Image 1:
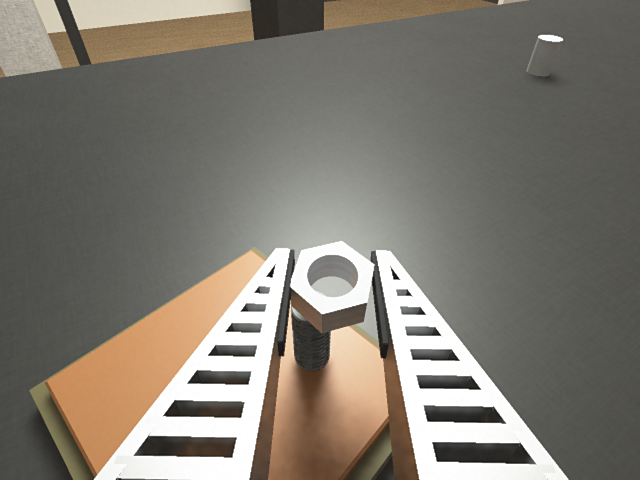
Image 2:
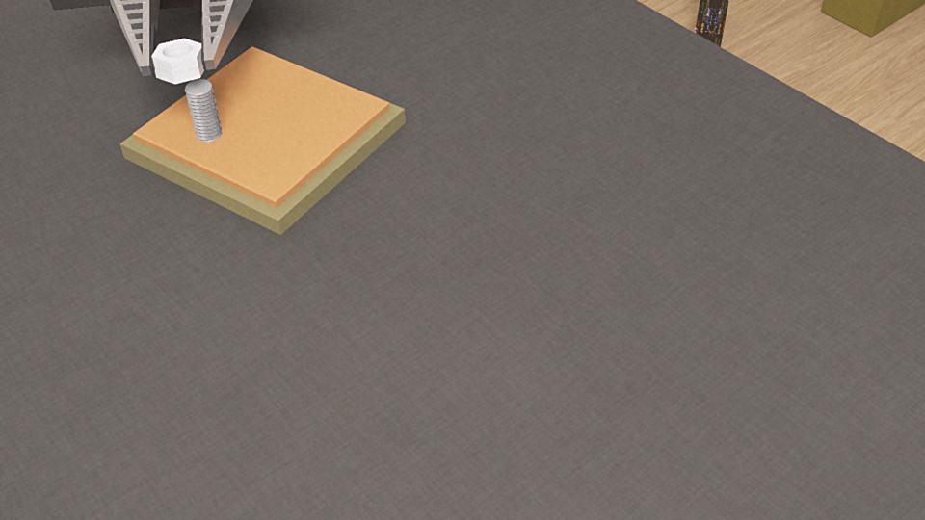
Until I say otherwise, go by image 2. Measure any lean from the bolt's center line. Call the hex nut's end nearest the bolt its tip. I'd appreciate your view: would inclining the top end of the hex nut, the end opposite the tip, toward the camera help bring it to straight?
Yes
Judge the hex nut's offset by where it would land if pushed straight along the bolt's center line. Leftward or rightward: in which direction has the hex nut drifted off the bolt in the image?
Leftward
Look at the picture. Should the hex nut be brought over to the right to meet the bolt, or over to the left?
right
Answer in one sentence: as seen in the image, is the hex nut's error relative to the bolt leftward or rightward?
Its error is leftward.
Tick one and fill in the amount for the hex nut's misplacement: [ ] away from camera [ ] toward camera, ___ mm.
Away from camera, 3.0 mm
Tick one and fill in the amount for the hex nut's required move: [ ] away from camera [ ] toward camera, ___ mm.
Toward camera, 3.0 mm
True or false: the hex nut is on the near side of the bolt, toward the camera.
False
